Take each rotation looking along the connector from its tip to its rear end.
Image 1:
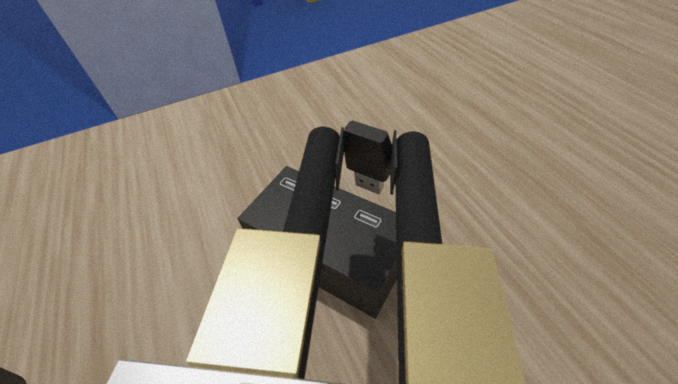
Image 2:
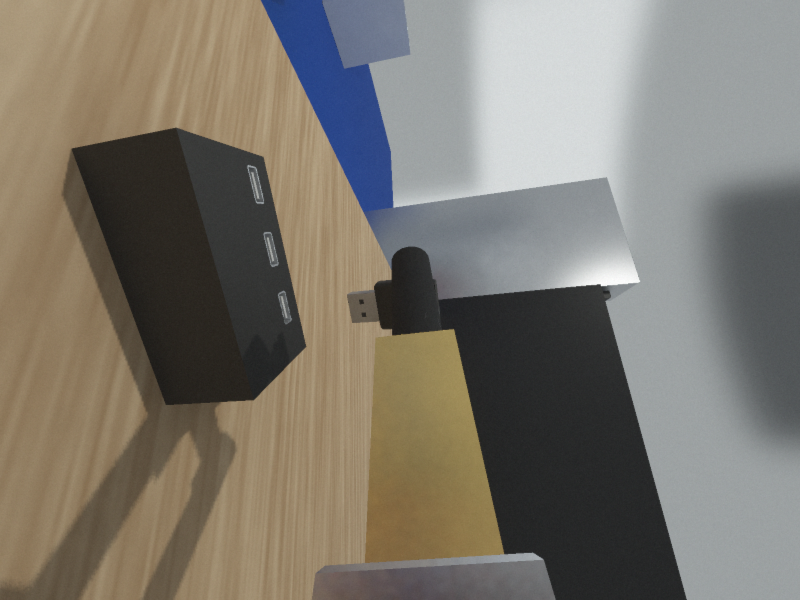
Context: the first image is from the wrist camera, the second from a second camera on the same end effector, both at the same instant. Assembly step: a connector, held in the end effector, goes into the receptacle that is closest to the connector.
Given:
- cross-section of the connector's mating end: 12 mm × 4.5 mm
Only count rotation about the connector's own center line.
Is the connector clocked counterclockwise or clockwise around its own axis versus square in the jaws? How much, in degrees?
counterclockwise, 24°
